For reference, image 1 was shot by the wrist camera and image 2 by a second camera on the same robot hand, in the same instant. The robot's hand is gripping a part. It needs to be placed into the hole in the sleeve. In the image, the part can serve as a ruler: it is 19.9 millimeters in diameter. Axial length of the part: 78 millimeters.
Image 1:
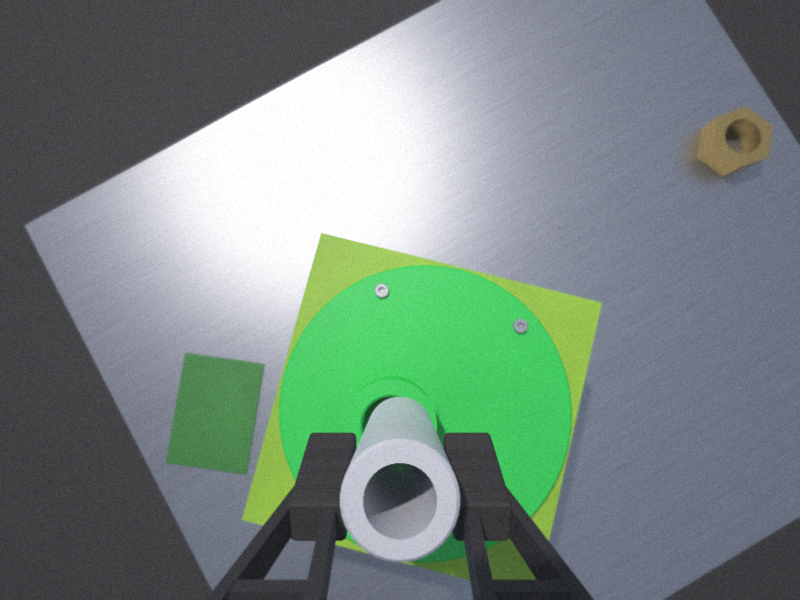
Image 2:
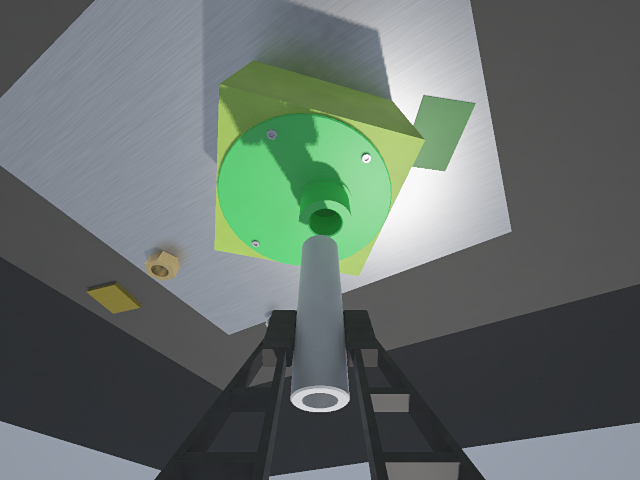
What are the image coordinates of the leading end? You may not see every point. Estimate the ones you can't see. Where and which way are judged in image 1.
(399, 429)

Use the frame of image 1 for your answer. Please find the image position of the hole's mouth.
(390, 425)

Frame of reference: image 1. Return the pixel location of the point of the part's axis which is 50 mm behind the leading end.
(399, 464)

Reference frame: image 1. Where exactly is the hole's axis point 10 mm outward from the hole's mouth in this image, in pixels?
(390, 430)

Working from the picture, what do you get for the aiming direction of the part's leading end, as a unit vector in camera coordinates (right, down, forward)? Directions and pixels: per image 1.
[0.00, 0.09, 1.00]

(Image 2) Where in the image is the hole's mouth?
(325, 223)

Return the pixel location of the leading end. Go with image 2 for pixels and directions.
(320, 249)

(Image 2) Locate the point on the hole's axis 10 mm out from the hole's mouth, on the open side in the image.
(325, 233)

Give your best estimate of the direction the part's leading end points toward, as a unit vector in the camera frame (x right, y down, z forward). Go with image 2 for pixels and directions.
[0.00, -0.63, 0.78]

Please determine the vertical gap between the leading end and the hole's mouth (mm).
22 mm

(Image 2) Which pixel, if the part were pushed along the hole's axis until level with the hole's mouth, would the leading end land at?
(320, 226)

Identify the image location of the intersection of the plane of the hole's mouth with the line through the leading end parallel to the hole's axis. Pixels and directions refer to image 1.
(399, 419)

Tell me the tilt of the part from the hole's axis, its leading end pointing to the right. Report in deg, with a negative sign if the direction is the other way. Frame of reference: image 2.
0.0

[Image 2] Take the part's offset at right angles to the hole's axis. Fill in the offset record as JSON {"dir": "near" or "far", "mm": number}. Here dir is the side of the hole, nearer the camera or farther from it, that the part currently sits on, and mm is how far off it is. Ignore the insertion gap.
{"dir": "far", "mm": 2}

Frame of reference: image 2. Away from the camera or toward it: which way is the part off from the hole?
away

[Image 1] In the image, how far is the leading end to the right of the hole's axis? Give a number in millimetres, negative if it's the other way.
+3

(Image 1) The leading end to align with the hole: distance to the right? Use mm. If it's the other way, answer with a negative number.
-3
